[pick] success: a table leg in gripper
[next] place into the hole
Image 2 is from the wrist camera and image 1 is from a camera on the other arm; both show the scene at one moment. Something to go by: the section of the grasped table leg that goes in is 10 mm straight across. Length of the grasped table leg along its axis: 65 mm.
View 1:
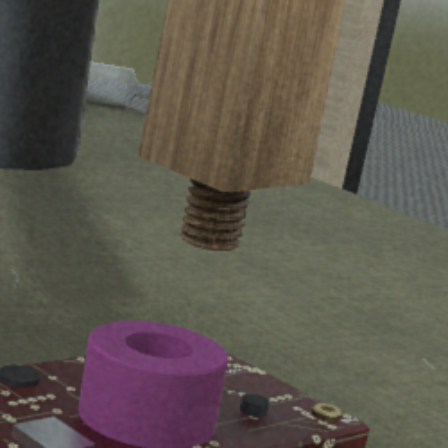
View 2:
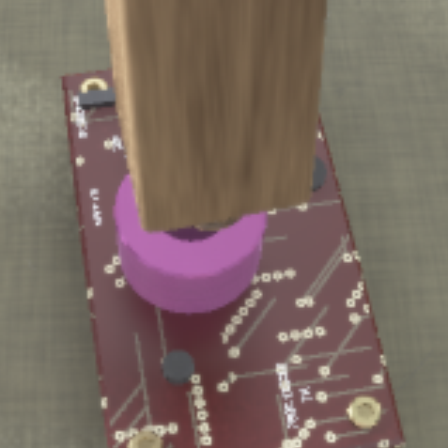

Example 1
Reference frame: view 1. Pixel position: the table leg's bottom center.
(209, 241)
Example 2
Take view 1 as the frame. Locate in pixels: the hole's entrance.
(159, 345)
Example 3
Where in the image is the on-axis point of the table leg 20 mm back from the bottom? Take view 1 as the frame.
(233, 117)
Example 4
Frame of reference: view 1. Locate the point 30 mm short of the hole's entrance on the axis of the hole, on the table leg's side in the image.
(190, 160)
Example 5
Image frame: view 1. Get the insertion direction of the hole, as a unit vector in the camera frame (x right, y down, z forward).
[-0.13, 0.92, 0.38]
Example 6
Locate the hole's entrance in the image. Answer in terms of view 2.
(190, 208)
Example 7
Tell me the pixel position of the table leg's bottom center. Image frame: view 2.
(211, 199)
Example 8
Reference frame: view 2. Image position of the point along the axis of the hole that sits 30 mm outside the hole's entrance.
(194, 86)
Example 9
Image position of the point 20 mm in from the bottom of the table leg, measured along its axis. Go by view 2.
(209, 107)
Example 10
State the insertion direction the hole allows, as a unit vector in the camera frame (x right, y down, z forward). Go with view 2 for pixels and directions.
[-0.01, 0.46, 0.89]
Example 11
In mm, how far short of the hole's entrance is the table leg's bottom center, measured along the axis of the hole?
16.4 mm
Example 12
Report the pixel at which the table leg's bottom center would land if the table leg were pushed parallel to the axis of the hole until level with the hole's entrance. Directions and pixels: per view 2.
(207, 256)
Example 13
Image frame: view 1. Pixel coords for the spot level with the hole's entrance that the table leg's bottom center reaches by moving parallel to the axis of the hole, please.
(192, 336)
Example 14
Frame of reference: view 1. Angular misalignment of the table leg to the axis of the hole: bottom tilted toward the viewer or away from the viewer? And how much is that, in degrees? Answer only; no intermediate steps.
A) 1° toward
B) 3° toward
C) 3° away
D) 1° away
C
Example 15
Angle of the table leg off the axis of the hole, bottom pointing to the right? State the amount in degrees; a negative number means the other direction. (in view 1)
-1
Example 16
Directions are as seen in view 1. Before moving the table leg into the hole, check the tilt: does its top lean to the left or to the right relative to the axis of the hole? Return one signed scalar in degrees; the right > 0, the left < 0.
1
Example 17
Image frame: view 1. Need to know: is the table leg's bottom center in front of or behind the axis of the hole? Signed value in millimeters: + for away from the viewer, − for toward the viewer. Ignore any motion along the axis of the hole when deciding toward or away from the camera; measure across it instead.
6.8
